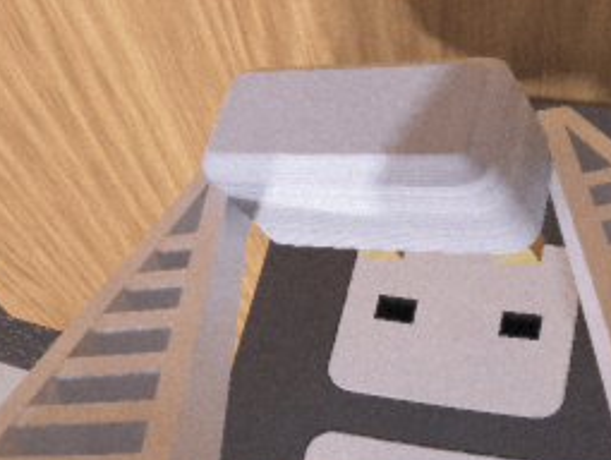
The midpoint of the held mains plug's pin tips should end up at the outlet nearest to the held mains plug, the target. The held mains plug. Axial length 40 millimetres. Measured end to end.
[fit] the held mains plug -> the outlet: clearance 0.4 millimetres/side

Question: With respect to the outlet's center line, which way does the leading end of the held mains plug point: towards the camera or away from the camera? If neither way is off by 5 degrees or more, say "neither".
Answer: Towards
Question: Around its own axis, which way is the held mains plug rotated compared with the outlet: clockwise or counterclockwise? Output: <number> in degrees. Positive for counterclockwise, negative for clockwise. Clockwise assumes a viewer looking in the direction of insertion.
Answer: -2
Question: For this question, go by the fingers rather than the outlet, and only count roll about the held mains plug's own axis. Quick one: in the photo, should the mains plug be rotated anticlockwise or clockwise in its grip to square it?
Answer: It should be rotated anticlockwise in its grip.
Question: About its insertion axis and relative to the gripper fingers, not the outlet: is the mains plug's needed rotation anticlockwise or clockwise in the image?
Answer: anticlockwise
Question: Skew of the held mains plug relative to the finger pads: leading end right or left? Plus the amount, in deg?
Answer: Right, 15 degrees
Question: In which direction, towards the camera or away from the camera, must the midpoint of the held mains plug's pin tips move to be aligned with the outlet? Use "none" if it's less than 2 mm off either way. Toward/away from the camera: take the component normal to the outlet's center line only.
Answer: none
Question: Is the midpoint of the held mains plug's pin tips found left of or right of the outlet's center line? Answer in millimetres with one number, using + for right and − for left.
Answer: +1.7
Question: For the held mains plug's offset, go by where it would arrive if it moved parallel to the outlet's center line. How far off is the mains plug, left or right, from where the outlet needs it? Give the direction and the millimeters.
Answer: 1.7 mm right
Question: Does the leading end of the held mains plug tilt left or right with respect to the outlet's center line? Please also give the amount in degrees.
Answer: Right, 15 degrees
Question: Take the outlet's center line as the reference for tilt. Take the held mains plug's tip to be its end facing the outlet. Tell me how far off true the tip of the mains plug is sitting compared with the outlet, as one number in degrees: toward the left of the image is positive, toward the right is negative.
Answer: -15°
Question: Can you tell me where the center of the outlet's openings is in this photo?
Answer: [457, 317]
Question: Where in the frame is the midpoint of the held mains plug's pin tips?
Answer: [454, 251]
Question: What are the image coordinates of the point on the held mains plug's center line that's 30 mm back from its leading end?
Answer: [372, 151]
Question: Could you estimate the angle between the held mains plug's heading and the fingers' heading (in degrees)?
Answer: 68 degrees
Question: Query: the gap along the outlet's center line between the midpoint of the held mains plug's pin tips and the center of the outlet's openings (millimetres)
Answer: 29.2 mm
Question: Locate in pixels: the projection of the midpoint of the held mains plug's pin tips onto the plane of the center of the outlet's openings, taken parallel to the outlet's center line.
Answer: [467, 318]
